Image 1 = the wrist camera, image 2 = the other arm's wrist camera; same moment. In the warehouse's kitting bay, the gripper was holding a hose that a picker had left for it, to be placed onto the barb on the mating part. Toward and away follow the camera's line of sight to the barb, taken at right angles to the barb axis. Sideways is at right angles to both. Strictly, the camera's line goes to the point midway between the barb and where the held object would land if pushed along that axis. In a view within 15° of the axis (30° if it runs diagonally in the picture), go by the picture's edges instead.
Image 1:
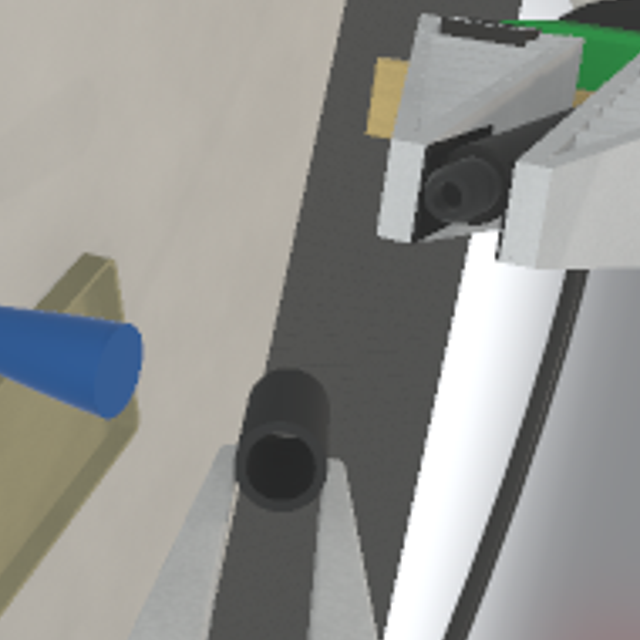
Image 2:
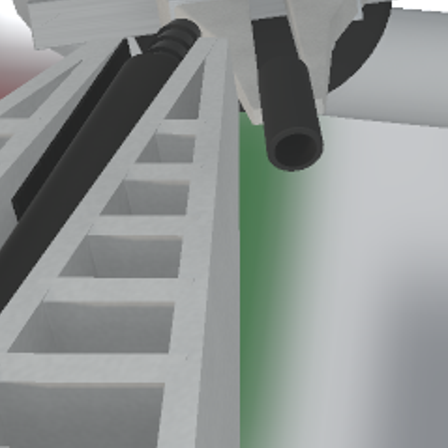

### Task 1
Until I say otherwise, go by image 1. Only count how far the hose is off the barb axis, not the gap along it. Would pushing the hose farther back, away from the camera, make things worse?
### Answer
Yes

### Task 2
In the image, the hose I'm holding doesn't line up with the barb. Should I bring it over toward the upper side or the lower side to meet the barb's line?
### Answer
upper

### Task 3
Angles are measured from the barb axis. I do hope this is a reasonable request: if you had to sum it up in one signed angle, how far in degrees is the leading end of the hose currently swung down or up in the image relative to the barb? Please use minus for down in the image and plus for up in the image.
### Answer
+11°

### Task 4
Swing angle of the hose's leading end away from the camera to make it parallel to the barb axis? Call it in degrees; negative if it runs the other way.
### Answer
-15

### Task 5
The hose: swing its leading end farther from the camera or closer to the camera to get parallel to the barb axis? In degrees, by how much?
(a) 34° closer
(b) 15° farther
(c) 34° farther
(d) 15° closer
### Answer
d
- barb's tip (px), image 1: (446, 197)
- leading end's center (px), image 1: (288, 407)
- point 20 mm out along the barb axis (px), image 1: (404, 217)
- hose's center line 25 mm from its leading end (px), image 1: (280, 466)
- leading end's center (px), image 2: (295, 150)
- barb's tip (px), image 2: (184, 32)
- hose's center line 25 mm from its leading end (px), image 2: (283, 77)
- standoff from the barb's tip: 5.9 mm
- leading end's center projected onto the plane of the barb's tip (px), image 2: (289, 170)
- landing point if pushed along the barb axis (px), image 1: (303, 397)
